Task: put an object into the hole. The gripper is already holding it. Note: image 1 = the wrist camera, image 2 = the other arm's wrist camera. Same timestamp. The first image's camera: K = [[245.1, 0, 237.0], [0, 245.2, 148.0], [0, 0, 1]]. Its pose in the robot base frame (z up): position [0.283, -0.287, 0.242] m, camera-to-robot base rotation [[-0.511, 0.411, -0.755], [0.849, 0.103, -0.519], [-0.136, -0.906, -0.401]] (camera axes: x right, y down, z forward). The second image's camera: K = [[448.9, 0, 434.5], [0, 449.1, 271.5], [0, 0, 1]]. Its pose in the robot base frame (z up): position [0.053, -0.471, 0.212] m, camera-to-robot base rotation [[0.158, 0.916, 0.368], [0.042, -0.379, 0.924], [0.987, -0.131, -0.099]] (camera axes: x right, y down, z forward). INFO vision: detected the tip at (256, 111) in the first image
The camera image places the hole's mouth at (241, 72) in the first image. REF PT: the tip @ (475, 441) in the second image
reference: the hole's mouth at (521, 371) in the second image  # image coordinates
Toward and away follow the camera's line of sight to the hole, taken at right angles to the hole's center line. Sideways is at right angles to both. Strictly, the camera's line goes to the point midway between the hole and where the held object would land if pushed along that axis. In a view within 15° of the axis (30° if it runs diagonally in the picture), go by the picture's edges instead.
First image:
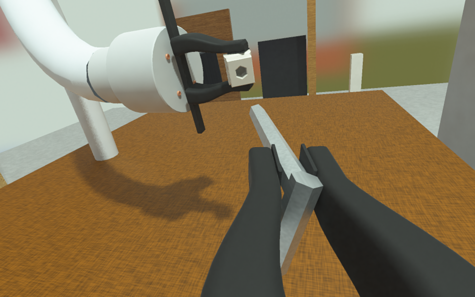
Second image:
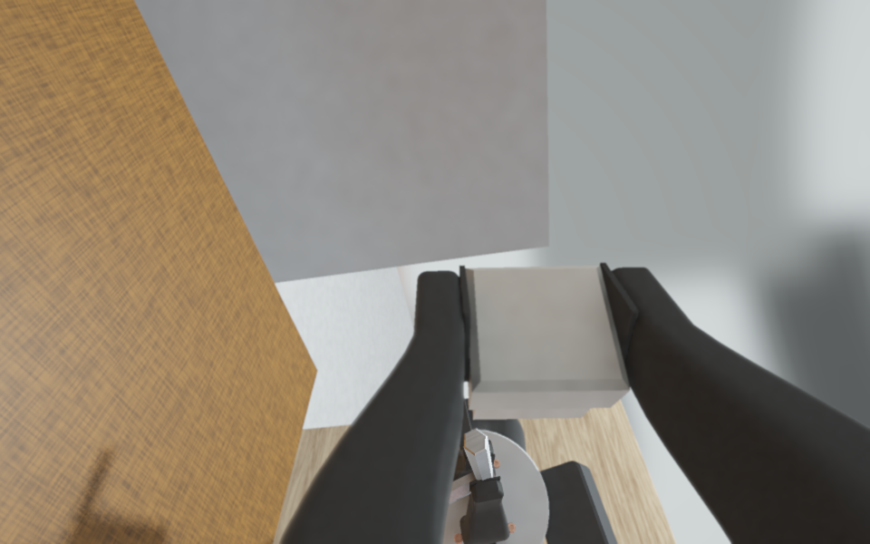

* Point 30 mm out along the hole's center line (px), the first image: (246, 83)
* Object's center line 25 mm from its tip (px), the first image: (264, 125)
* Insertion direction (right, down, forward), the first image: [-0.10, -0.51, 0.85]
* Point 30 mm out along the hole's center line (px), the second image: (504, 410)
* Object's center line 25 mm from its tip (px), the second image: (479, 455)
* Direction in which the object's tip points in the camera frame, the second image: [-0.13, -0.52, -0.84]
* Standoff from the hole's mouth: 67 mm
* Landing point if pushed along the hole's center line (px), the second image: (494, 372)
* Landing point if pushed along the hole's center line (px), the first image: (242, 79)
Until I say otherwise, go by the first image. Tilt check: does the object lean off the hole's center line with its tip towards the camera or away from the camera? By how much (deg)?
6.4 deg away
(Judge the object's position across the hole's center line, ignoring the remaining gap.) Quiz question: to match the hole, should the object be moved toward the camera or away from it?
Toward it
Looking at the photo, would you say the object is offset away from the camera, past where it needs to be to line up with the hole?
Yes
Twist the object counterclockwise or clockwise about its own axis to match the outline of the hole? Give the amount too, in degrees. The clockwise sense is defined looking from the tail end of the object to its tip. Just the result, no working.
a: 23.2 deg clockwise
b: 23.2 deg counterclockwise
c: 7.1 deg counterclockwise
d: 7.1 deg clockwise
b
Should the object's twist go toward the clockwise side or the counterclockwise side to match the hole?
counterclockwise
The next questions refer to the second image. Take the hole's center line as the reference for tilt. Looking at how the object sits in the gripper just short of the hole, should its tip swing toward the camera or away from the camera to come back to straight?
Its tip should swing 2.7° away from the camera.
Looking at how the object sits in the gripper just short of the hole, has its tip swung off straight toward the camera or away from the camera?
Its tip has swung 2.7° toward the camera.
